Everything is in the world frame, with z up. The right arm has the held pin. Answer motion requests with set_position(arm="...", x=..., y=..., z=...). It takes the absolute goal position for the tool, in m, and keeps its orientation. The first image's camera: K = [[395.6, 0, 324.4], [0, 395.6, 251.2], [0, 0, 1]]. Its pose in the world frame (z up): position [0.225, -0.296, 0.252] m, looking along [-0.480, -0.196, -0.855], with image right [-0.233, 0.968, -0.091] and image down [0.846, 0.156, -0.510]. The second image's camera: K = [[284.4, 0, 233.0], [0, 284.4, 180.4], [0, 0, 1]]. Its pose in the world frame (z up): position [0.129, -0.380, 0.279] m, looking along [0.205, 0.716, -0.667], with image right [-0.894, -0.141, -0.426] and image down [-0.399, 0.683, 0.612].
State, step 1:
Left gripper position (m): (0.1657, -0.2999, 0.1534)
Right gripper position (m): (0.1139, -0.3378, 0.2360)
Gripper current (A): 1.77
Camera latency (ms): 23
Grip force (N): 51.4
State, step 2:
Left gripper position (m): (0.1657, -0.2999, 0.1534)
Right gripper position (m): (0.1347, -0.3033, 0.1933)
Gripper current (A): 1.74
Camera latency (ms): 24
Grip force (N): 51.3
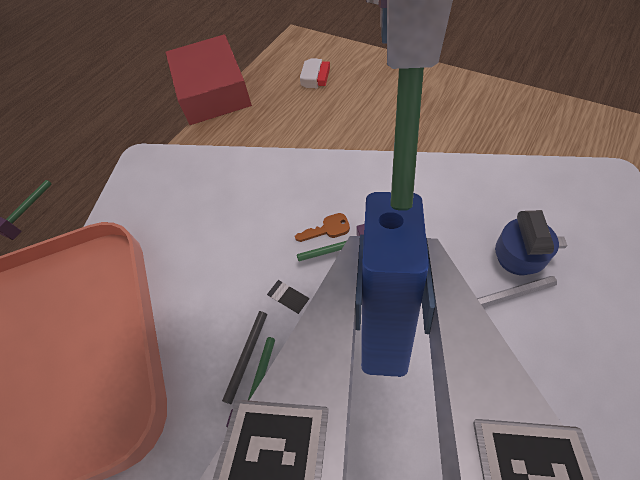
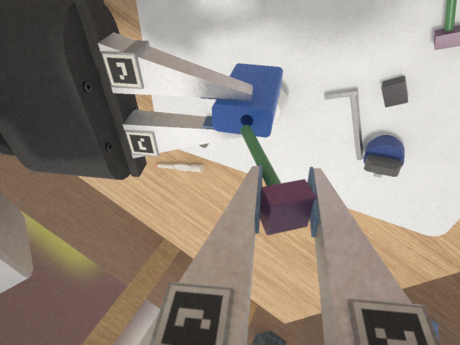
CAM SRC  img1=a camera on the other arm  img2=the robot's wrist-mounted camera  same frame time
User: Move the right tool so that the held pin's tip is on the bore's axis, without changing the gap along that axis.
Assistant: set_position(arm="right", x=0.1351, y=-0.3056, z=0.1933)
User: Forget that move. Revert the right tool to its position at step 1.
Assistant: set_position(arm="right", x=0.1139, y=-0.3378, z=0.2360)
